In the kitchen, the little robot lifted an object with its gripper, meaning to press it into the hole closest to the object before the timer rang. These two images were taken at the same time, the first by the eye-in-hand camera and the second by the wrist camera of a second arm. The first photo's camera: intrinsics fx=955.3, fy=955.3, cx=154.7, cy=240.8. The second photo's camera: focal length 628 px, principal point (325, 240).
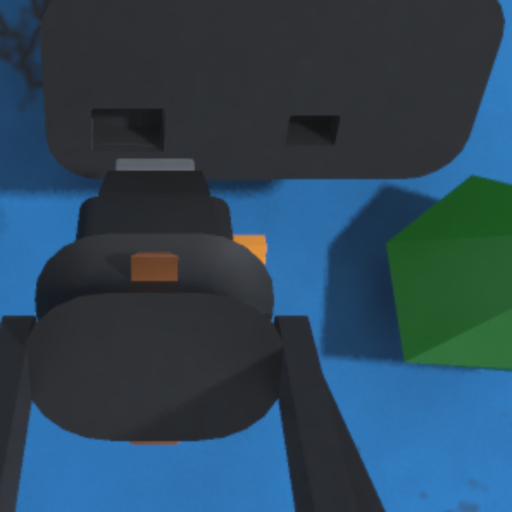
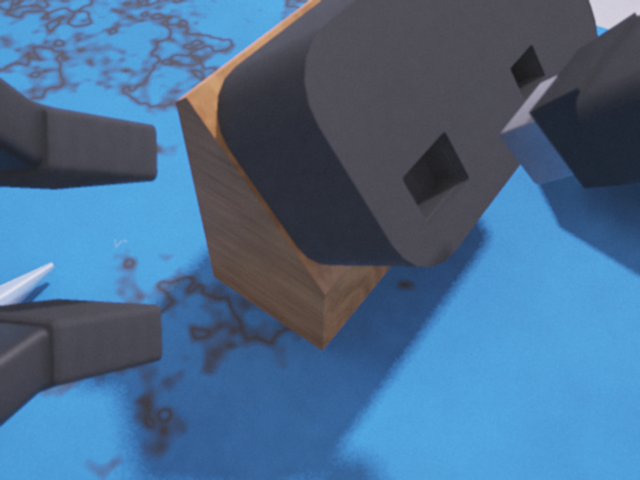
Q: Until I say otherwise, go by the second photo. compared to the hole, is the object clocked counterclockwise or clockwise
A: counterclockwise
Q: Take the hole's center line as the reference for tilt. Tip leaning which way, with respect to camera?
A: Away from the camera.
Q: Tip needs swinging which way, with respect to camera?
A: Toward the camera.
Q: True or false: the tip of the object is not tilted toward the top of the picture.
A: True
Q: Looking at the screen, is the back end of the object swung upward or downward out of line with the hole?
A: upward
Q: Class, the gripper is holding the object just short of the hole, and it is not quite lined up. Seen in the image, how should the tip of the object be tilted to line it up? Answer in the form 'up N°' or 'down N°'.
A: up 9°
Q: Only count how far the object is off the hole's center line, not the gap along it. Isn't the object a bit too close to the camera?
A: No
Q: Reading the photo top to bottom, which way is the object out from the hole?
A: Toward the top
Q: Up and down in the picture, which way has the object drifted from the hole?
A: Up
